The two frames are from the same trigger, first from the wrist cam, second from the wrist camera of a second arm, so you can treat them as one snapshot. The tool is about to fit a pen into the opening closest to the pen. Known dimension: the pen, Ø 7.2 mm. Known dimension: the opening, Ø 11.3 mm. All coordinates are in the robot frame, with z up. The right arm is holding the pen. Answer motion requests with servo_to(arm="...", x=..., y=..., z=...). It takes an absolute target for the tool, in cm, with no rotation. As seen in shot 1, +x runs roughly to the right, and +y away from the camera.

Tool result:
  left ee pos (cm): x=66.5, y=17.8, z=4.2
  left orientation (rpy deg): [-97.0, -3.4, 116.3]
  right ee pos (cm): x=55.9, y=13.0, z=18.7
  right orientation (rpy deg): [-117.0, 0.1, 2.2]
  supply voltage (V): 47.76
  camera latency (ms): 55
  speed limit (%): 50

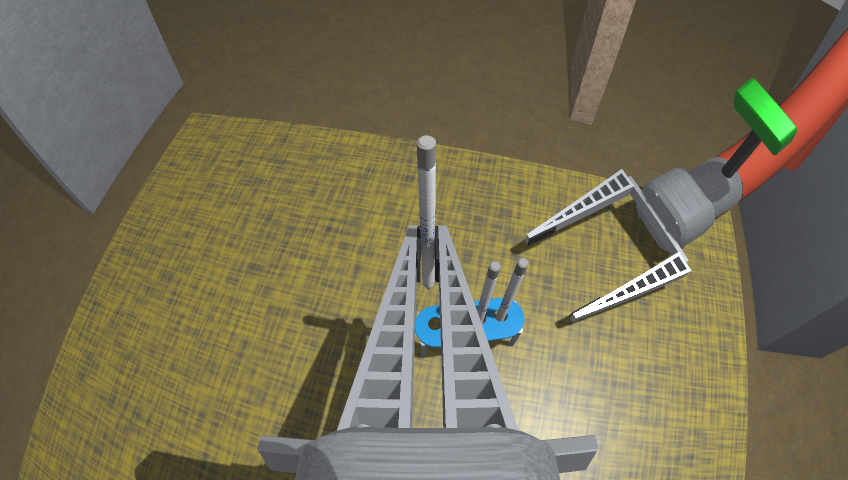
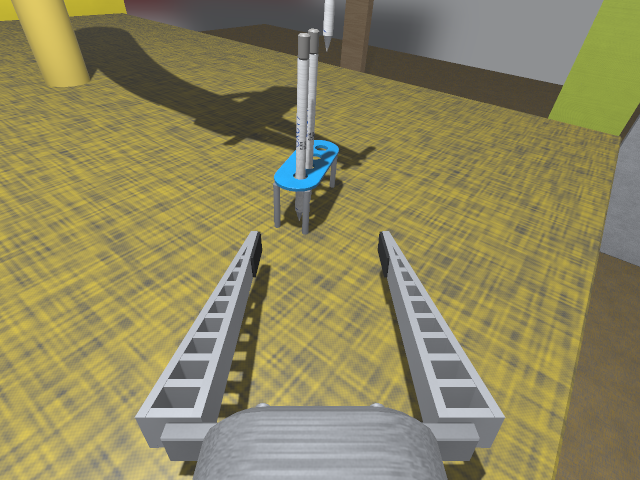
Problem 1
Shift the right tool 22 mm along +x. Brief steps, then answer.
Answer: Now at x=55.9, y=13.0, z=18.7
Move by x=2.2, y=0.0, z=0.0
x: 55.9 + 2.2 = 58.1
y: 13.0 + 0.0 = 13.0
z: 18.7 + 0.0 = 18.7
Answer: servo_to(arm="right", x=58.1, y=13.0, z=18.7)
